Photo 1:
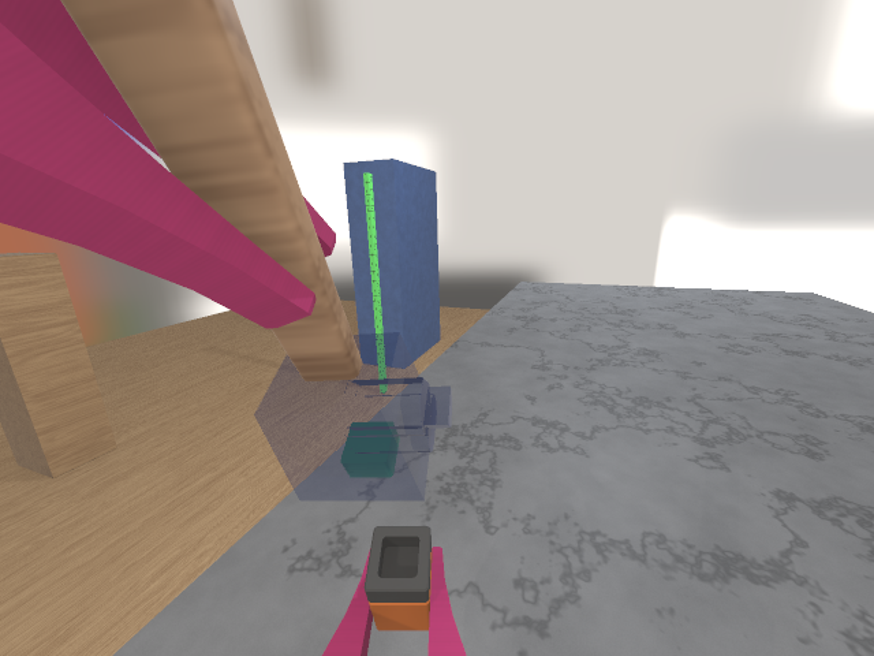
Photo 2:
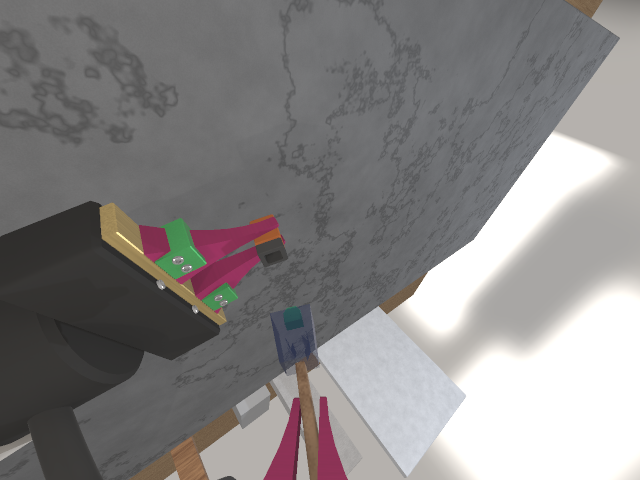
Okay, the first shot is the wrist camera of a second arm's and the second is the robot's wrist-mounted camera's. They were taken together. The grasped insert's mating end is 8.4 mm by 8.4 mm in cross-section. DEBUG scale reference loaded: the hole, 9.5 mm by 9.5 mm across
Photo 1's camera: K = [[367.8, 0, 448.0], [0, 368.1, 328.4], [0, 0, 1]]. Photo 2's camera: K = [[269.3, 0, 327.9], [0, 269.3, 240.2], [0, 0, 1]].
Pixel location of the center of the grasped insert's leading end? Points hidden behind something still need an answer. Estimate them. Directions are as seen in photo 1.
[379, 465]
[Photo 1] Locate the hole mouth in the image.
[399, 556]
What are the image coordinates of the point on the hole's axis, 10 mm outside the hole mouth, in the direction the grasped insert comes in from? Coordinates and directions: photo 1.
[396, 535]
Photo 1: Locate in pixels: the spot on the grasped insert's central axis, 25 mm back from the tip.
[338, 381]
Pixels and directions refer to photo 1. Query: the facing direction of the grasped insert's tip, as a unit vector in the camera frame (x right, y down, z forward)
[0.13, 0.75, 0.65]
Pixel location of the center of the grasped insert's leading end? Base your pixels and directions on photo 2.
[291, 309]
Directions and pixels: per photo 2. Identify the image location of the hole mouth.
[273, 257]
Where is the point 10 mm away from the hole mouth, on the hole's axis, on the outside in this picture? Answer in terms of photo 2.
[278, 271]
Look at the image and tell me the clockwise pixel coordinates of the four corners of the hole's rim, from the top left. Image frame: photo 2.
[263, 255], [279, 250], [283, 258], [268, 264]
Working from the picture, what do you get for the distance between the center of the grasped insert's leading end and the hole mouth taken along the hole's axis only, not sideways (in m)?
0.0346
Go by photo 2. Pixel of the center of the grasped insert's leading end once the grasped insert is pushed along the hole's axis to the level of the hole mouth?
[275, 255]
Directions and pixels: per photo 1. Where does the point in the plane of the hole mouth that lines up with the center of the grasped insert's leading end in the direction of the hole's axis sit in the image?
[394, 550]
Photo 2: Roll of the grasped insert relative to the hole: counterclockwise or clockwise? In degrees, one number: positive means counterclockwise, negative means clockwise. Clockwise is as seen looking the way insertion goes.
-4
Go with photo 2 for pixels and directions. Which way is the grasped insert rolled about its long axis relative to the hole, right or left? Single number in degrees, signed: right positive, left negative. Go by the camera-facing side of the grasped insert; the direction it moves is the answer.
+4
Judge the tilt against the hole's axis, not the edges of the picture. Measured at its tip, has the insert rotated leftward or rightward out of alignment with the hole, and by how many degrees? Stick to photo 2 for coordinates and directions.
Rightward, 7°
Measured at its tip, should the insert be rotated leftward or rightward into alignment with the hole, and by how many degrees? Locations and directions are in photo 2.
Leftward, 7°
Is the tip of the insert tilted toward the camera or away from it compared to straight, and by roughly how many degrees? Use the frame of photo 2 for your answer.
Away from the camera, 7°
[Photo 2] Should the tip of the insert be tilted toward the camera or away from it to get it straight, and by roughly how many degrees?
Toward the camera, 7°
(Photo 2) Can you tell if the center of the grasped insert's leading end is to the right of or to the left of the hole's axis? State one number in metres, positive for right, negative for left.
+0.0012
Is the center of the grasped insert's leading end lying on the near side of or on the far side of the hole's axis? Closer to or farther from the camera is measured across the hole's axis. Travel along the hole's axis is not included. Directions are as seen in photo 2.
near side
